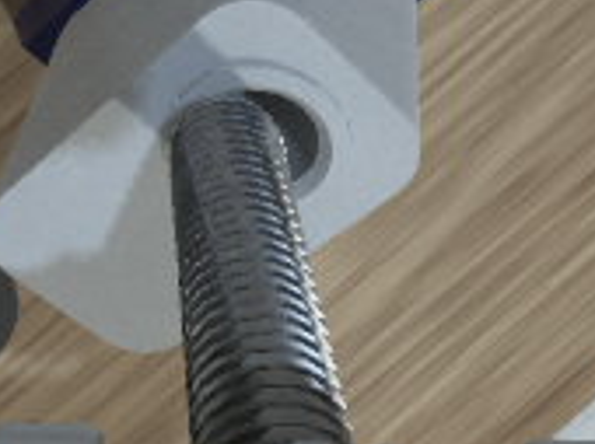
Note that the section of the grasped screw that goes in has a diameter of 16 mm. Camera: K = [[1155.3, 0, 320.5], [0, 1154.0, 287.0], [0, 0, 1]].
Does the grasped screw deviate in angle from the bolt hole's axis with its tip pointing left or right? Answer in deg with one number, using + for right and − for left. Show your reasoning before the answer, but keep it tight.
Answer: Tip at (225, 146)
50 mm back along its center line: (261, 381)
If it were straight, that would be at (174, 417)
The difference has a component of 79.0 px right
At about 9.55 px/mm, that's 79.0 / 9.55 = 8.3 mm
Its rear end leans asin(8.3 / 50) = 10° that way, so its tip points left
So: -10

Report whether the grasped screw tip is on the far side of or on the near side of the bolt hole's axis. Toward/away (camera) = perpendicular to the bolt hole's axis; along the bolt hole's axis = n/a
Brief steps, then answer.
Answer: Tip at (225, 146), bolt hole at (258, 149)
Gap along the axis ≈ 4.2 mm
Pushed straight in, it lands at (228, 129)
Its miss has a component of 14.5 px to the near side
Scale that way ≈ 5.79 px/mm
Offset = 14.5 / 5.79 = 2.5 mm
So: Near side

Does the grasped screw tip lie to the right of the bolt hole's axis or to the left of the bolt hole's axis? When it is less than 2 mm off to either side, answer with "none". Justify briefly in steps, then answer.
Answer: Tip at (225, 146), bolt hole at (258, 149)
Gap along the axis ≈ 4.2 mm
Pushed straight in, it lands at (228, 129)
Its miss has a component of 33.0 px left
Scale that way ≈ 7.07 px/mm
Offset = 33.0 / 7.07 = 4.7 mm
So: Left

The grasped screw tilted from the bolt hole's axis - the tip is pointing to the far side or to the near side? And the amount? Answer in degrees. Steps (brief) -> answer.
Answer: Tip at (225, 146)
50 mm back along its center line: (261, 381)
If it were straight, that would be at (174, 417)
The difference has a component of 41.9 px to the near side
At about 6.4 px/mm, that's 41.9 / 6.4 = 6.5 mm
Its rear end leans asin(6.5 / 50) = 7° that way, so its tip points to the far side
So: 7 deg to the far side

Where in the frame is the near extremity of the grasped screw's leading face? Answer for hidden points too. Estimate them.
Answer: (231, 99)

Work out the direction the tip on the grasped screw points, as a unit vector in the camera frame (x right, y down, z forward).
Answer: [-0.14, -0.58, 0.80]

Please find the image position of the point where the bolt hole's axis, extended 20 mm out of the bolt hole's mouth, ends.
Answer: (245, 238)

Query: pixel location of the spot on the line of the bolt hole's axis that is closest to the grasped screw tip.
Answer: (256, 166)
